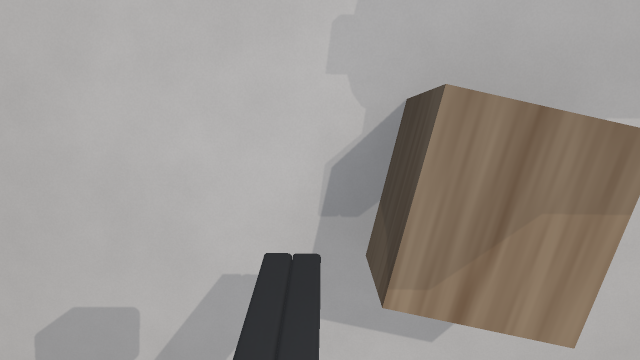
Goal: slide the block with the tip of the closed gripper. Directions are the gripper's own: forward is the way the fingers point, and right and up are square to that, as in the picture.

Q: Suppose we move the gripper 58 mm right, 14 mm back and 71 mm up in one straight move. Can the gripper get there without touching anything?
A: Yes
